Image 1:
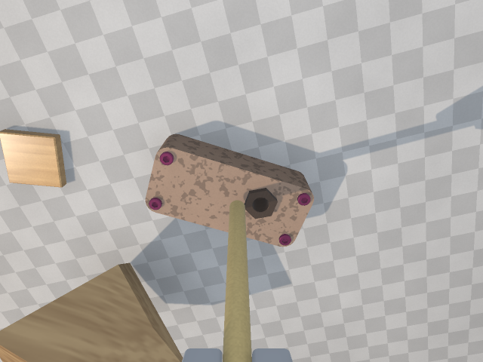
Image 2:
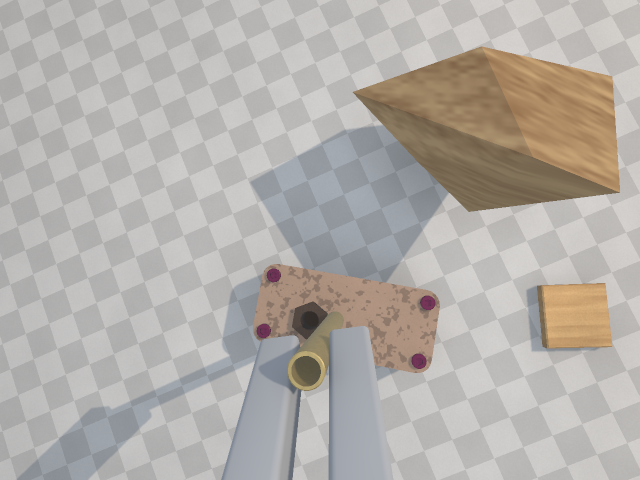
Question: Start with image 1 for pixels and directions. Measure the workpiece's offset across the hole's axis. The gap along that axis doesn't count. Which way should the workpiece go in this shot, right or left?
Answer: It should go right.
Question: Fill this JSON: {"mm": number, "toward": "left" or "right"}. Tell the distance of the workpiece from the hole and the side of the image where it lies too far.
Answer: {"mm": 11.5, "toward": "left"}
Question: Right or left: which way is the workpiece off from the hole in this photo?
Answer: It's off to the left.
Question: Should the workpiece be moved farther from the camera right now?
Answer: Yes
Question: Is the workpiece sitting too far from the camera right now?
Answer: No
